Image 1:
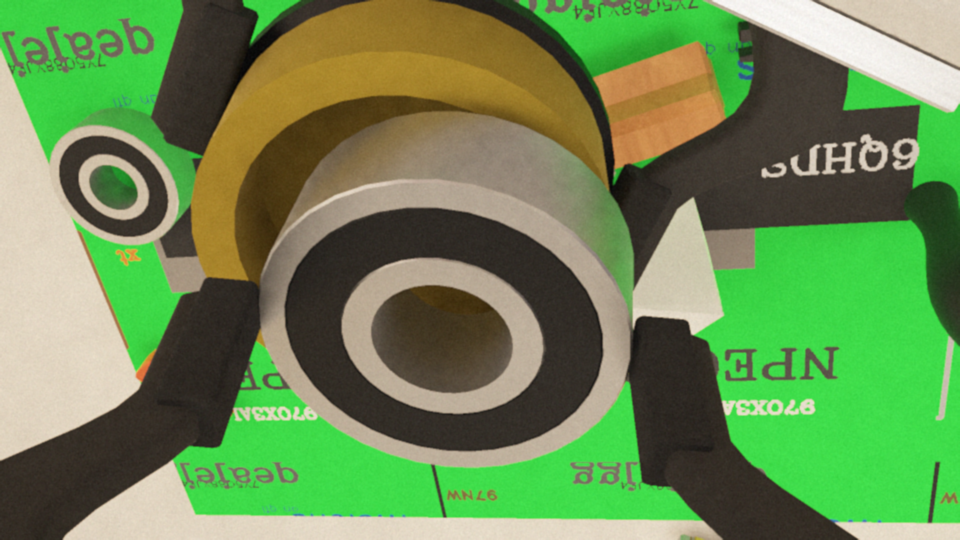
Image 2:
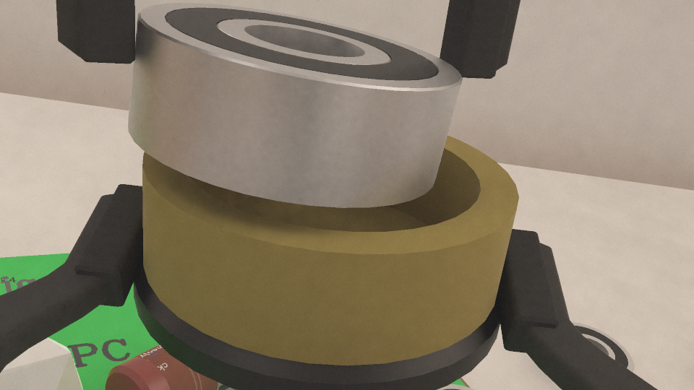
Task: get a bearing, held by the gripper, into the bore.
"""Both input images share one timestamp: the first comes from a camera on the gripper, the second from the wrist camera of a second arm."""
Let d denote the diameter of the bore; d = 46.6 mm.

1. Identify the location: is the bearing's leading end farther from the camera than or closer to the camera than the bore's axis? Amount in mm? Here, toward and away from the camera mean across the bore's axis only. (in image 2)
Closer, 3.0 mm
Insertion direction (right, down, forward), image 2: [-0.11, 0.91, 0.41]
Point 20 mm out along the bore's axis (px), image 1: (387, 344)
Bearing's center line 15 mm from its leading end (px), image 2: (304, 44)
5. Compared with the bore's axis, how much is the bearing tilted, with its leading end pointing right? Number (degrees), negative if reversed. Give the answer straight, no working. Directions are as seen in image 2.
-5
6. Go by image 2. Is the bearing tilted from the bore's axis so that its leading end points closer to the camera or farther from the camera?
Closer
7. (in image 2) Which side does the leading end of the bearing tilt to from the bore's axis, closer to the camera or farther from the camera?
Closer
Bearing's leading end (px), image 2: (286, 142)
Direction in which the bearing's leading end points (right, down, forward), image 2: [-0.20, 0.91, 0.36]
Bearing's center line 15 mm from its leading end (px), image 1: (442, 337)
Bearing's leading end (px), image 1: (460, 264)
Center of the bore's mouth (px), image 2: (333, 163)
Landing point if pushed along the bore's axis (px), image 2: (284, 165)
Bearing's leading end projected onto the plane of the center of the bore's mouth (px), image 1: (461, 247)
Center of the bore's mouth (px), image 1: (403, 247)
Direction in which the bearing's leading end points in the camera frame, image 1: [0.13, -0.61, 0.79]
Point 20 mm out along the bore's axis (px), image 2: (347, 37)
